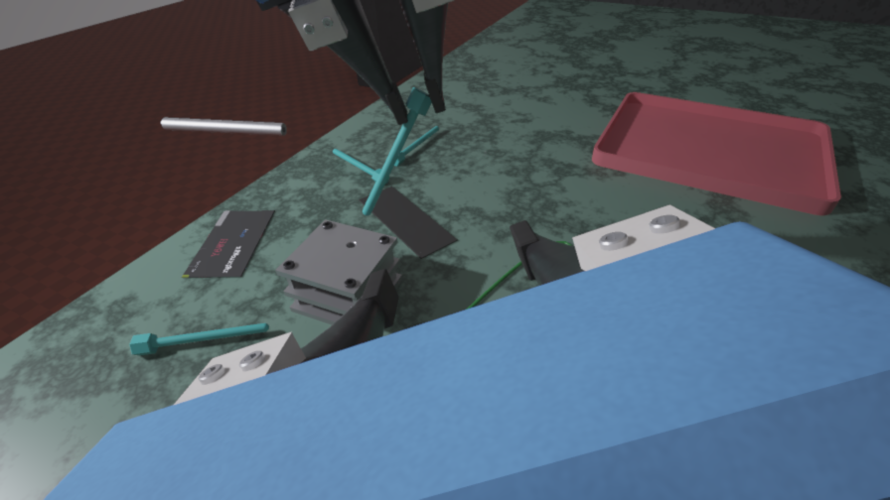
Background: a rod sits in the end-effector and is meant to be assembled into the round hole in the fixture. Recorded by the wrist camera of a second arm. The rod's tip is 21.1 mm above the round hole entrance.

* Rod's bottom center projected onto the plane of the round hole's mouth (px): (370, 243)
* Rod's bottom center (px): (365, 215)
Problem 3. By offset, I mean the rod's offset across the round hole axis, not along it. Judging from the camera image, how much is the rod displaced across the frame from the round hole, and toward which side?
11.2 mm toward the right
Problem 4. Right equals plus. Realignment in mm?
-11.2 mm
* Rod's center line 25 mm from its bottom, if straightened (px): (358, 176)
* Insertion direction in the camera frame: [0.03, 0.75, 0.66]
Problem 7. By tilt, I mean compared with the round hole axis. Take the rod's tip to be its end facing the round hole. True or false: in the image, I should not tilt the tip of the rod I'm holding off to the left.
True
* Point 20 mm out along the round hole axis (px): (345, 217)
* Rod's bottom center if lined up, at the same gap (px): (344, 216)
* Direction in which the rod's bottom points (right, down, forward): [-0.46, 0.82, 0.35]
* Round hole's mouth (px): (351, 244)
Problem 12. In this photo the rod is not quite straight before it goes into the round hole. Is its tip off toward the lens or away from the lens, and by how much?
Toward the lens, 9.8°
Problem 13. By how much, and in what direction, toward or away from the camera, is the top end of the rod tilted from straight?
9.8° away from the camera
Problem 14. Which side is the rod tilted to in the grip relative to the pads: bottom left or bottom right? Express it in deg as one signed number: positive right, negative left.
-44.3
